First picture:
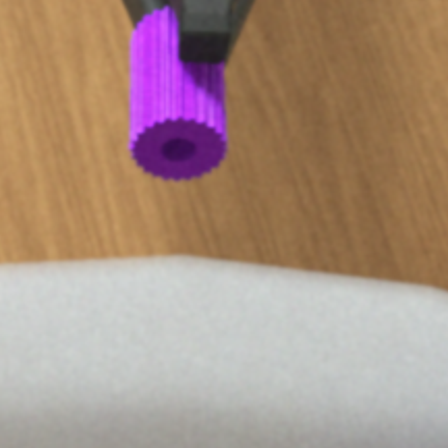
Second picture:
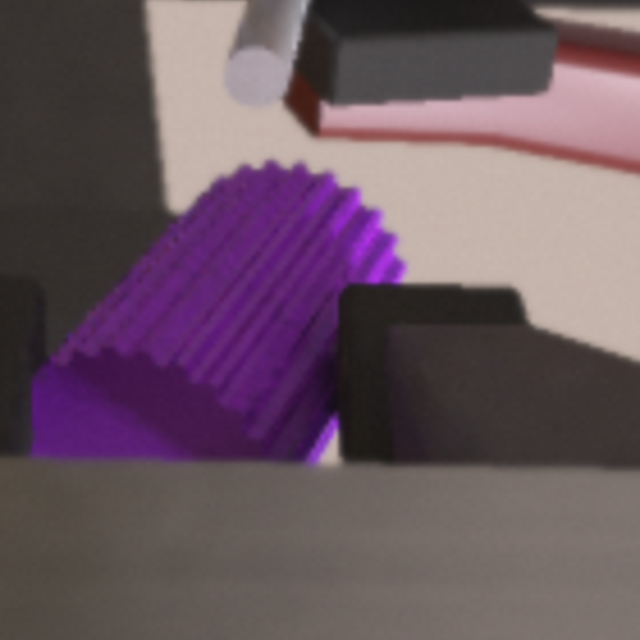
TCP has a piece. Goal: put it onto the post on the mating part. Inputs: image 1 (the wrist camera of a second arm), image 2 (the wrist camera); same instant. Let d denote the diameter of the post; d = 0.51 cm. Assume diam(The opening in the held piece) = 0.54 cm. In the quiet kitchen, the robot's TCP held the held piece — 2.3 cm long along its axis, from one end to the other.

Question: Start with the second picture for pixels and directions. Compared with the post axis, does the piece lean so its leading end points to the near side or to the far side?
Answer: Near side
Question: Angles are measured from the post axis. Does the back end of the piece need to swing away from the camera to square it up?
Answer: No
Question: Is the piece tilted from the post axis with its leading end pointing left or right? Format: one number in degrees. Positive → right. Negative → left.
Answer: 14
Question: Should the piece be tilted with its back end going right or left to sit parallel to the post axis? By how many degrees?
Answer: 14 degrees right
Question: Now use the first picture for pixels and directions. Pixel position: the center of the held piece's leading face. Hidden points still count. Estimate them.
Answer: [178, 150]
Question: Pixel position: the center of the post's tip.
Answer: [173, 348]
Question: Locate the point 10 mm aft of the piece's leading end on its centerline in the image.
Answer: [177, 100]
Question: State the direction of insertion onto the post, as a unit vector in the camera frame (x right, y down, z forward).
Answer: [-0.03, 0.97, -0.25]
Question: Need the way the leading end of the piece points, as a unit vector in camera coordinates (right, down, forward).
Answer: [-0.02, 0.87, -0.49]
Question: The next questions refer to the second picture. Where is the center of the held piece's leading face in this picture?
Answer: [294, 267]
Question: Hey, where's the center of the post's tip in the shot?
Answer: [255, 78]
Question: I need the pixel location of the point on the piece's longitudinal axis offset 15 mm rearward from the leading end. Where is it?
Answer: [201, 392]
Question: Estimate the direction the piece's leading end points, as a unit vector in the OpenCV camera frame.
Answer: [0.36, -0.40, 0.84]
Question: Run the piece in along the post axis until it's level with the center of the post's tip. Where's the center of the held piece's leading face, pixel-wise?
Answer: [327, 84]
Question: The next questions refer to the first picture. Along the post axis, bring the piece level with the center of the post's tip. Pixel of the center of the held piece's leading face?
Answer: [175, 337]
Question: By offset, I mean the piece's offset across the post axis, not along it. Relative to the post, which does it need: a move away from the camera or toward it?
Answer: away
